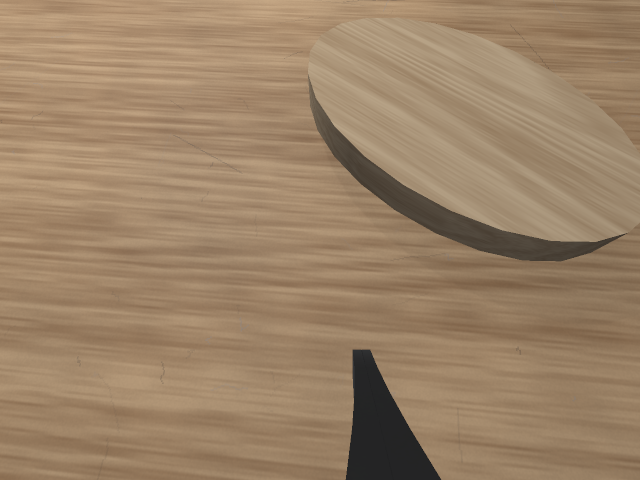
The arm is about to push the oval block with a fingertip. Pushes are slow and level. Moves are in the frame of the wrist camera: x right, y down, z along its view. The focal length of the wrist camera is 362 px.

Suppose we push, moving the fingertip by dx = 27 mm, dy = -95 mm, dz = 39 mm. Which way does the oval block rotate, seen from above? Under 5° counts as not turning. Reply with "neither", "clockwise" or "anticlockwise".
clockwise

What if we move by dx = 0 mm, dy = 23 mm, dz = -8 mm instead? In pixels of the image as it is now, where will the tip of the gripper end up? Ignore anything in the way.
(363, 442)
